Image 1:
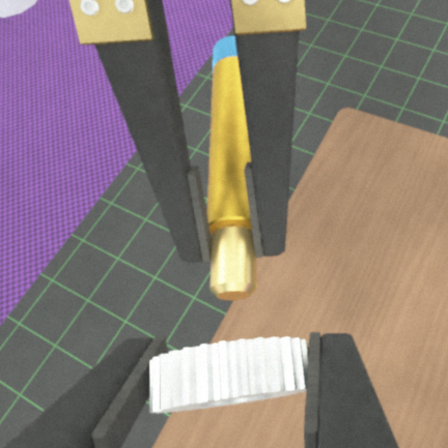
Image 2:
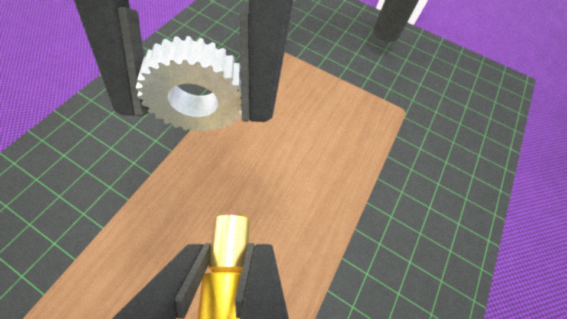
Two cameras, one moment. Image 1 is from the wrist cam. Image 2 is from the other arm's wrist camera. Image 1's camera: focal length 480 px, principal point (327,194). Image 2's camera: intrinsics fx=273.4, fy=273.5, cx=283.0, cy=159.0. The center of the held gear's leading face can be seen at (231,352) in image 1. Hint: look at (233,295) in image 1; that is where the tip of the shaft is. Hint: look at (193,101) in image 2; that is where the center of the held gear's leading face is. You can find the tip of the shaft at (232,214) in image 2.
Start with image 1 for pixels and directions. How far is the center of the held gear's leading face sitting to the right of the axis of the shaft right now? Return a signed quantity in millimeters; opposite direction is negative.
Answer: -0.3

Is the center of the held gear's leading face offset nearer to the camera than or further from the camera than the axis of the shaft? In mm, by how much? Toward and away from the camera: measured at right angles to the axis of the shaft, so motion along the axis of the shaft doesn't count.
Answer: 39.8 mm nearer

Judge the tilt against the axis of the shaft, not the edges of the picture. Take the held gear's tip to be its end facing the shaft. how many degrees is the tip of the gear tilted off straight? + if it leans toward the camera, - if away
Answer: +3°

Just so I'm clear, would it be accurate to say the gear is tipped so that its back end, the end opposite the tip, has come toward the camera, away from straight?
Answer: No

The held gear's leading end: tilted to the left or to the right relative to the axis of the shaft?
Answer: Left

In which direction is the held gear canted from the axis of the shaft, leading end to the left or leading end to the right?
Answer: Left
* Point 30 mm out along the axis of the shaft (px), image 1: (232,406)
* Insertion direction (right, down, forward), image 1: [-0.08, -0.88, 0.47]
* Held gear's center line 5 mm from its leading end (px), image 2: (195,89)
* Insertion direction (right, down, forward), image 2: [0.00, 0.89, -0.45]
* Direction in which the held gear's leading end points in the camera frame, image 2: [0.06, 0.86, -0.50]
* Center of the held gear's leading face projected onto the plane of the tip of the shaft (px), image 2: (180,174)
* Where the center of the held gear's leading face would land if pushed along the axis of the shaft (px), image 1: (233,243)

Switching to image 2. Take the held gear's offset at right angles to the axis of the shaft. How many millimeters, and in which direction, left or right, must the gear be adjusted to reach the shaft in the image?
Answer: 17.2 mm, right
